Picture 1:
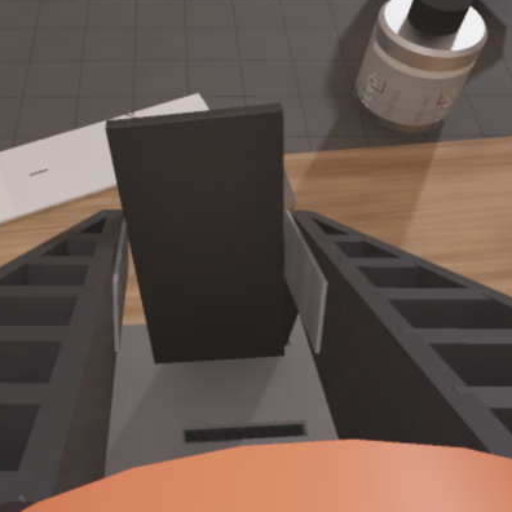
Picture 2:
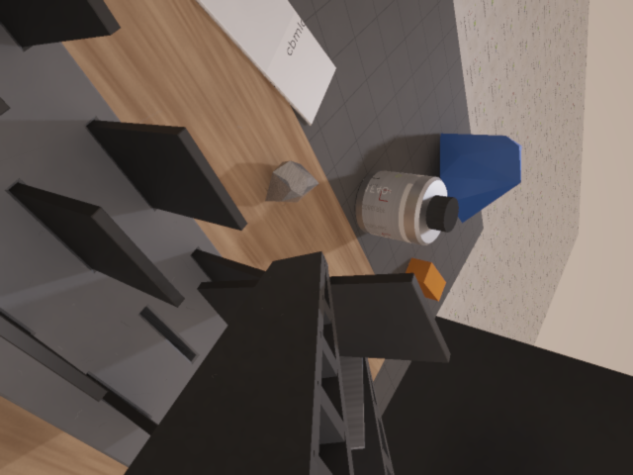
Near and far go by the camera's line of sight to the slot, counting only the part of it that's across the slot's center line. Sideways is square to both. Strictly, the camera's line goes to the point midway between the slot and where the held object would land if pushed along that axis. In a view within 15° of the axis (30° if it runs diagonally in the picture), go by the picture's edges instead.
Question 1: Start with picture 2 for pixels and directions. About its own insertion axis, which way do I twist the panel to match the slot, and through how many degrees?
Counterclockwise, through 3 degrees.

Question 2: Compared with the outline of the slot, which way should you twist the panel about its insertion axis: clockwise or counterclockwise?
Twist it counterclockwise.

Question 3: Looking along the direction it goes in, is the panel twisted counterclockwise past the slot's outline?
No.

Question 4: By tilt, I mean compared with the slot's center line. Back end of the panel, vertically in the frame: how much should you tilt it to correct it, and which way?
16°, down

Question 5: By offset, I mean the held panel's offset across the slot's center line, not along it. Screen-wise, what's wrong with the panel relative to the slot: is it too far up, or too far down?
It's too far up on the screen.

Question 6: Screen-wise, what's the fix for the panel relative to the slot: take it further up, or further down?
Take it further down on the screen.

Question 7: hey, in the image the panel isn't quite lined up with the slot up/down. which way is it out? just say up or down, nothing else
up
